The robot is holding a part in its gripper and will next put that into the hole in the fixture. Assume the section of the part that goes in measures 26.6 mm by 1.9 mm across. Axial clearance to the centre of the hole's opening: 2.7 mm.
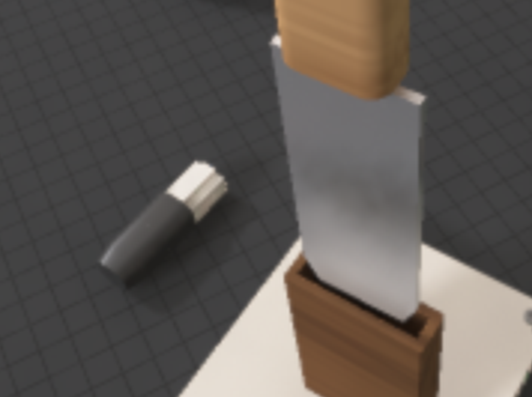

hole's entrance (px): (362, 295)
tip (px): (361, 298)
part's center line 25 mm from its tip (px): (357, 234)
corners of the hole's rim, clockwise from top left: (310, 255), (429, 318), (417, 338), (297, 273)
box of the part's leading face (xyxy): [319, 275, 404, 321]
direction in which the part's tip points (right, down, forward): [0.04, 0.63, 0.77]
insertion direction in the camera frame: [0.04, 0.63, 0.77]
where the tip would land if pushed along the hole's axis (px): (361, 304)

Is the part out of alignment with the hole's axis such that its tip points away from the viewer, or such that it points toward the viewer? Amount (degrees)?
0°

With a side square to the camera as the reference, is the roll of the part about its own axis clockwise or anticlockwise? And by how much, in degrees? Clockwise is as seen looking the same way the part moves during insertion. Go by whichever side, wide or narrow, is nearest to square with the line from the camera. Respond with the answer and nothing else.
34° clockwise

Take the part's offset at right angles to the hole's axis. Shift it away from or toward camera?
Away

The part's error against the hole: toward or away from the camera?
Toward
